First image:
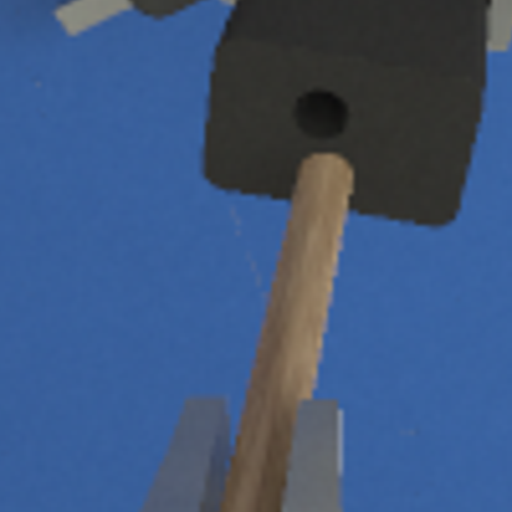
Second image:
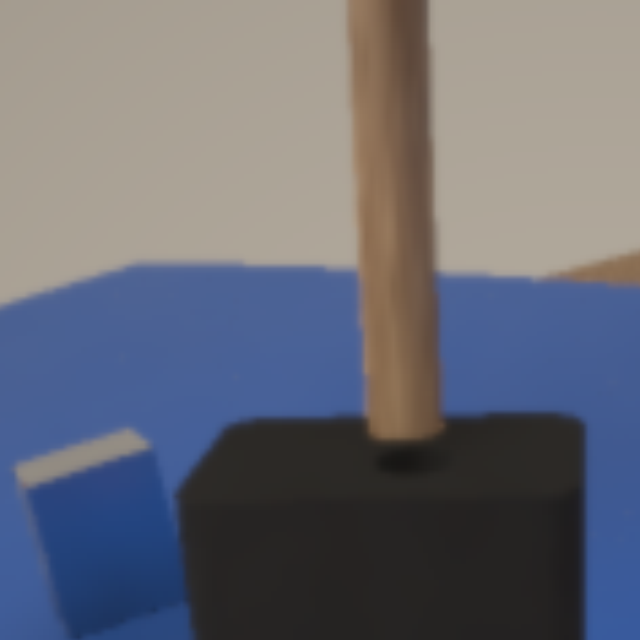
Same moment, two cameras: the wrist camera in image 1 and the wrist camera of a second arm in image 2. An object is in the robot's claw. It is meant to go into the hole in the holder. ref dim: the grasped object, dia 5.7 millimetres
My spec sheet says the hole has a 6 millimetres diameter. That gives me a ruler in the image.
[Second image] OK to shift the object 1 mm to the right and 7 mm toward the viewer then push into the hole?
Yes. It's already straight, so go ahead.
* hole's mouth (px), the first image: (320, 115)
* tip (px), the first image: (326, 175)
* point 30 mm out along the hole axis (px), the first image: (278, 287)
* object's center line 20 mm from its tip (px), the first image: (302, 287)
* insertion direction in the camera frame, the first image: [0.07, -0.67, 0.73]
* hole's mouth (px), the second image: (415, 460)
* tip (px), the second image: (405, 428)
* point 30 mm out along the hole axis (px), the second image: (399, 35)
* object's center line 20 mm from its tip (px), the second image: (393, 167)
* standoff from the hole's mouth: 0 mm
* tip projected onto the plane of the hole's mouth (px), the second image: (405, 430)
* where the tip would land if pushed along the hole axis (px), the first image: (326, 174)
